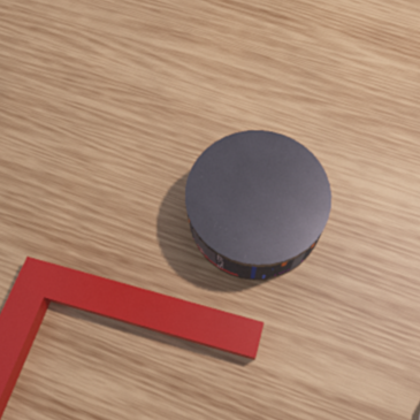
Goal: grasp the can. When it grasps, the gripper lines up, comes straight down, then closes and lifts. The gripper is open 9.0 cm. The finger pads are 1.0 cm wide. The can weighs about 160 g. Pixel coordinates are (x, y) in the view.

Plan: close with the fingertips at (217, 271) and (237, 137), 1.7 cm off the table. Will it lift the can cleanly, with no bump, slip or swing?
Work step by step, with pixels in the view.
Way in: clear.
The fingers overlap it by 1.8 cm from their tips.
Width at the pads: 8.0 cm
Once gripped, the pads press on it about 20° from head-on.
Weight: about 160 g
Center of mass: (256, 204), 1.8 cm horizontally from the middle of where it's gripped
The pads can hold that.
Answer: Yes.
